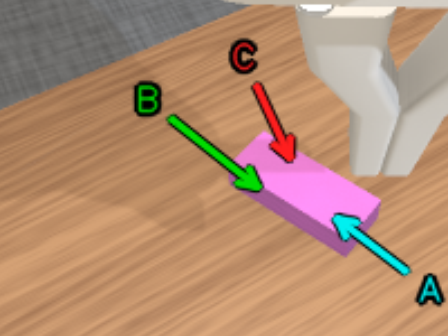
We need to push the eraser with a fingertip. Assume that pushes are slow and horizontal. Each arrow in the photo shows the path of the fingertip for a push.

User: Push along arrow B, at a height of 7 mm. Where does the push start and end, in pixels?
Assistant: From (171, 119) to (257, 187)

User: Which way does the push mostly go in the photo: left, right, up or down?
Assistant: right

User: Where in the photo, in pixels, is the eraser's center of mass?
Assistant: (303, 192)

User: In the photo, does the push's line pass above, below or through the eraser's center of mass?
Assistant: Below it

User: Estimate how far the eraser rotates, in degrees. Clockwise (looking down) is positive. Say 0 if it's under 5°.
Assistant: -16
